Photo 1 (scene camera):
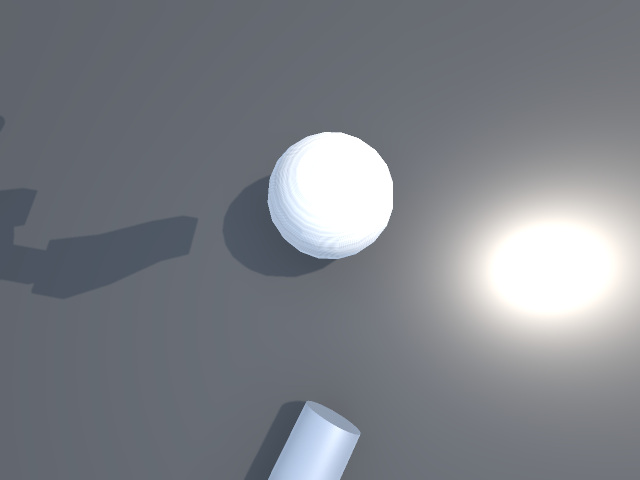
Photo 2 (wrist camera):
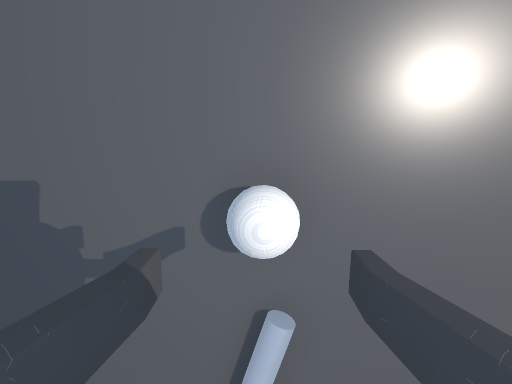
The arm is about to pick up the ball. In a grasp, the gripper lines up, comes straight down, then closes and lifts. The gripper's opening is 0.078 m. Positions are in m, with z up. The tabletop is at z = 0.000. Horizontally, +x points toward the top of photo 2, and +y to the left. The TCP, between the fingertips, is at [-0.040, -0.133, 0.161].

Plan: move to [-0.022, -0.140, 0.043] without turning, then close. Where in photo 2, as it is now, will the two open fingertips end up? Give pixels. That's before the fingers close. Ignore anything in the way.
[215, 181] and [314, 182]

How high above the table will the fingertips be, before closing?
0.043 m

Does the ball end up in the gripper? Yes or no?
No

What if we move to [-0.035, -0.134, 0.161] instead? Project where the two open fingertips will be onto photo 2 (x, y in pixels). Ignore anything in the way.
[163, 260] and [352, 262]

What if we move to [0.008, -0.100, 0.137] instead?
[100, 150] and [269, 151]

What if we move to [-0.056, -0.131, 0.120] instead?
[182, 264] and [322, 266]

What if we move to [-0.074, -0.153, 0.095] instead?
[226, 273] and [347, 274]

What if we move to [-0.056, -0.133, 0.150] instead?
[171, 290] and [340, 292]

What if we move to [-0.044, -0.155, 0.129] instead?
[222, 250] and [372, 251]

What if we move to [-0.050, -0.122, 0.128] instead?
[162, 260] and [309, 261]
